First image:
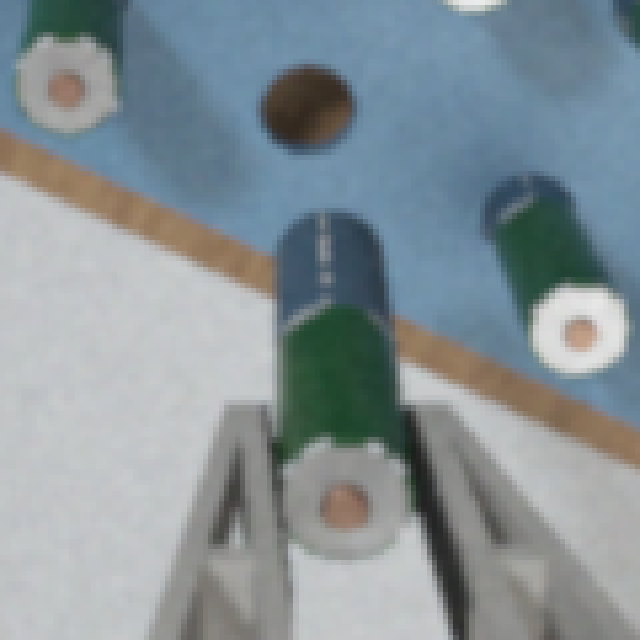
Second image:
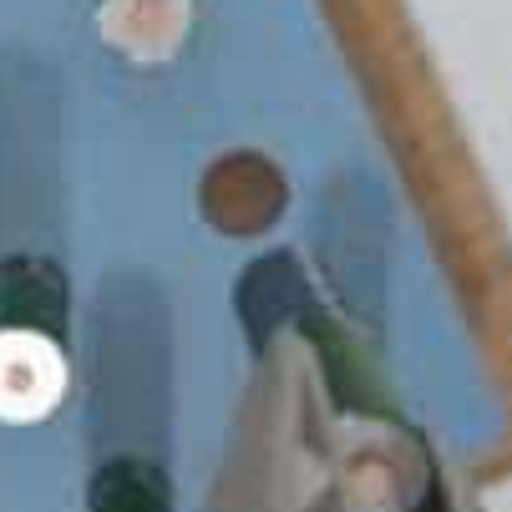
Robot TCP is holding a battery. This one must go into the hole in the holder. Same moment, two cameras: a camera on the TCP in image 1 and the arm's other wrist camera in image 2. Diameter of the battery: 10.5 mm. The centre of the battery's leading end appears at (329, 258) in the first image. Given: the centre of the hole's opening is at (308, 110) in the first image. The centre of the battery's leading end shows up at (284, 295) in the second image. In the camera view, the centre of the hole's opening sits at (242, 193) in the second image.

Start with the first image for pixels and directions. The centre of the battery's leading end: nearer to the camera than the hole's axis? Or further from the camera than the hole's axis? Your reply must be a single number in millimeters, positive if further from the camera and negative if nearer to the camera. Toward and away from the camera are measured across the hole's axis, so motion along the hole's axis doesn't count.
-0.2
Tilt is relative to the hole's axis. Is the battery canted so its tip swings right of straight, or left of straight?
Right
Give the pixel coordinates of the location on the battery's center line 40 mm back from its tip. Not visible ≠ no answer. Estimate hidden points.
(343, 475)
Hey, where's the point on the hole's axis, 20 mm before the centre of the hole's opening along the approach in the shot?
(321, 176)
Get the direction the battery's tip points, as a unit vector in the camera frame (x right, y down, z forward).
[0.05, -0.34, 0.94]
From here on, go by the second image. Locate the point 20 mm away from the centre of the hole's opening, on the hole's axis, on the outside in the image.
(258, 236)
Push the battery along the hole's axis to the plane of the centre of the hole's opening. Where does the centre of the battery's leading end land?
(248, 198)
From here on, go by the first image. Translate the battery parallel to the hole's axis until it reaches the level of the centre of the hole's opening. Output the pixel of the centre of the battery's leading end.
(300, 110)
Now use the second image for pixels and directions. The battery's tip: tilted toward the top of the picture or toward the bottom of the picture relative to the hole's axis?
up
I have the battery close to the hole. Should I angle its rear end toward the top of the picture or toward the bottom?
Top
